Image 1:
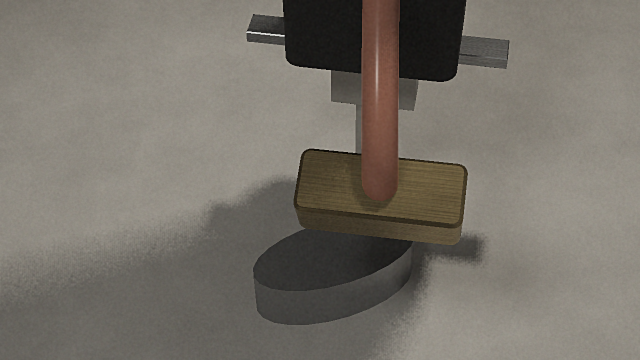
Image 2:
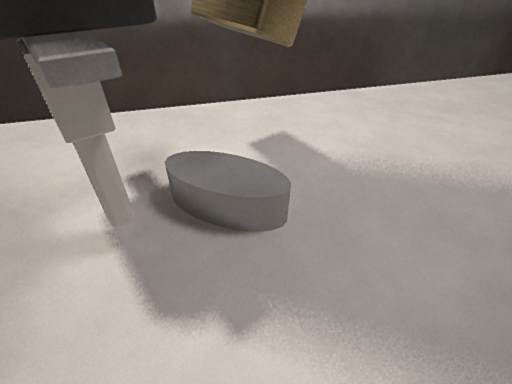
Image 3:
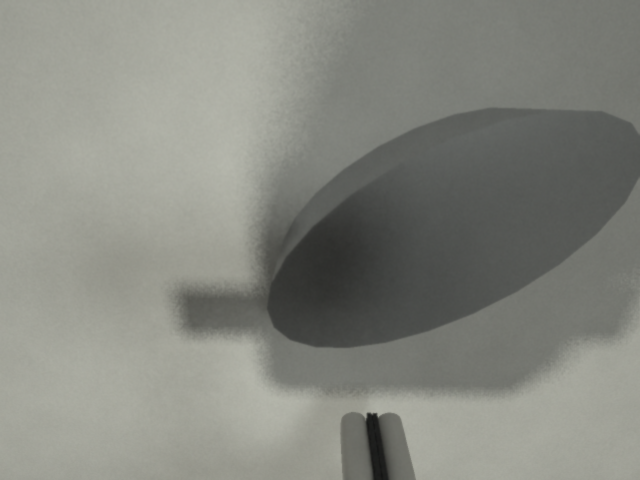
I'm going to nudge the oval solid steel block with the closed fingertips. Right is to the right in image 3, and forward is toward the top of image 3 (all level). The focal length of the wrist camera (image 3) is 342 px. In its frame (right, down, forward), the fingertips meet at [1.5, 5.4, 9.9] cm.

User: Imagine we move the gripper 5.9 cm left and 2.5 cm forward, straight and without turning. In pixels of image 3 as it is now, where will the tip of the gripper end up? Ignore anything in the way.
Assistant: [151, 358]

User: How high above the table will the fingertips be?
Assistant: 2.0 cm

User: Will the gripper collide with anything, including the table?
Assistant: No

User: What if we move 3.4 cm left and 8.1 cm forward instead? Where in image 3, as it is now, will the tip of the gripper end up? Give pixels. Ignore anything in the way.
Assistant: [221, 136]

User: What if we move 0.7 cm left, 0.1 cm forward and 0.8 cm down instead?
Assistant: [344, 402]

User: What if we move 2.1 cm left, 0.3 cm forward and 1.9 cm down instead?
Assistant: [300, 371]
